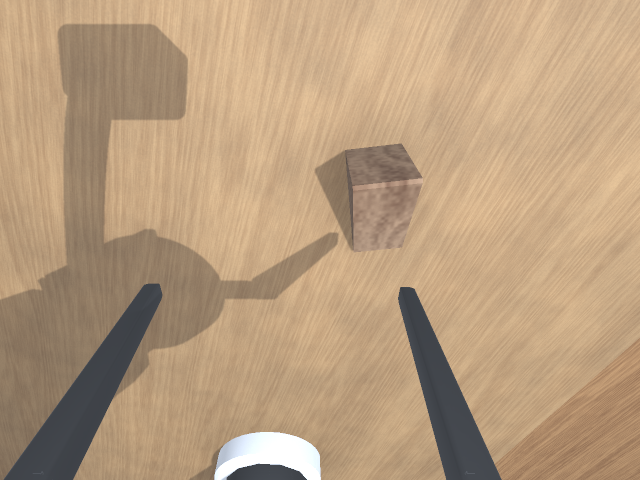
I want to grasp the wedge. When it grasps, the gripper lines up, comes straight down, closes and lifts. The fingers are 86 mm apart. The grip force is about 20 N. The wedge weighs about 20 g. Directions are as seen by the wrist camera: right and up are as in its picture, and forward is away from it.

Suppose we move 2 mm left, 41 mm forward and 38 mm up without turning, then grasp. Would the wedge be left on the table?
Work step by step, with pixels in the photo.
Open fingertips: (195, 196) and (376, 200)
Their height above the table: 10 mm
Way in: a finger hits the wedge at (384, 212).
Answer: Yes.

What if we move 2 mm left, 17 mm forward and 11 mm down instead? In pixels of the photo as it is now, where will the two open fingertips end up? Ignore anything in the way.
(174, 311) and (384, 314)

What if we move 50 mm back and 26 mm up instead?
(63, 205) and (446, 212)

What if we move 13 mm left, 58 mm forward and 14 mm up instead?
(184, 247) and (350, 250)

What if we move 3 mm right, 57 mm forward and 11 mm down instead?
(215, 296) and (381, 298)
